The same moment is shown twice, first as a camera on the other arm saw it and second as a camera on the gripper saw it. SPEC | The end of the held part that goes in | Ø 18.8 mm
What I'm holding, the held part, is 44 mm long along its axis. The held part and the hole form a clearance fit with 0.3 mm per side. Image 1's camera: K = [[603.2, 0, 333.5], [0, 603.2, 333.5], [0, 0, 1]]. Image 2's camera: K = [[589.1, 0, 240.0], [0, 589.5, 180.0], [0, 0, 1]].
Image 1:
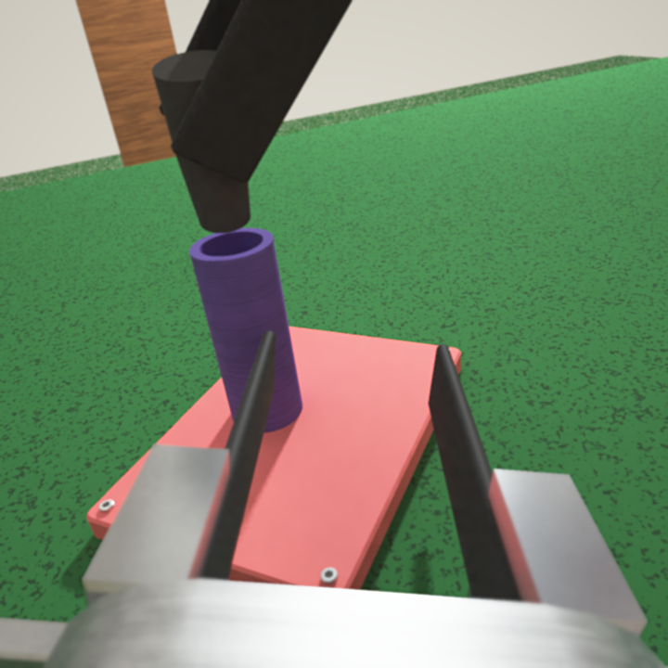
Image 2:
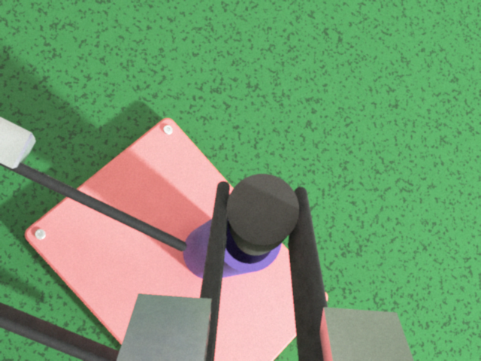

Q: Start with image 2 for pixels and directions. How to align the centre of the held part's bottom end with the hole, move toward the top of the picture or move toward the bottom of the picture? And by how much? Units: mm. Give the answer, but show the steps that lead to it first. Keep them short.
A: Tip at (255, 233), hole at (248, 236)
Gap along the axis ≈ 7.9 mm
Pushed straight in, it lands at (249, 236)
Its miss has a component of 0.4 px toward the top of the picture
Scale that way ≈ 2.8 px/mm
Offset = 0.4 / 2.8 = 0.1 mm
=> down, 0.1 mm
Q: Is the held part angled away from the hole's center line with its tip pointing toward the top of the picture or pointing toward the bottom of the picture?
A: down
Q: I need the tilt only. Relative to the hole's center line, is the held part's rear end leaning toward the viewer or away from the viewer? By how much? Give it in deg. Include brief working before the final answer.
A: Tip at (255, 233)
30 mm back along its center line: (260, 218)
If it were straight, that would be at (285, 221)
The difference has a component of 20.6 px toward the viewer
At about 3.15 px/mm, that's 20.6 / 3.15 = 6.5 mm
Its rear end leans asin(6.5 / 30) = 13° that way, so its tip points away from the viewer
=> toward, 13°
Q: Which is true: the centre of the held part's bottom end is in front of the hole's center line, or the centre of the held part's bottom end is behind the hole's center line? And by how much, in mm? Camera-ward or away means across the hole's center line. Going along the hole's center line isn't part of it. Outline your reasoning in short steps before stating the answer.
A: Image 2: tip at (255, 233), hole at (248, 236)
Image 1: tip at (225, 218), hole at (231, 243)
Let g be the gap along the axis, d the offset away from image 2's camera, and s the offset downward in image 2
s ≈ -0.2 mm
In image 2 it looks 2.5 mm out along the axis: 0.3 g + 0.95 d = 2.5
In image 1 it looks 7.4 mm out along the axis: 0.94 g + 0.29 d + 0.18 s = 7.4
Solving: g = 7.9 mm, d = 0.1 mm
=> behind, 0.1 mm
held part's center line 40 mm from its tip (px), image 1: (196, 81)
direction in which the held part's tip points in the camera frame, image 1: [0.05, 0.71, 0.70]
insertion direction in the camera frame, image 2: [-0.27, 0.20, 0.94]
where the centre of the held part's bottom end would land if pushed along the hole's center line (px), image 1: (230, 243)
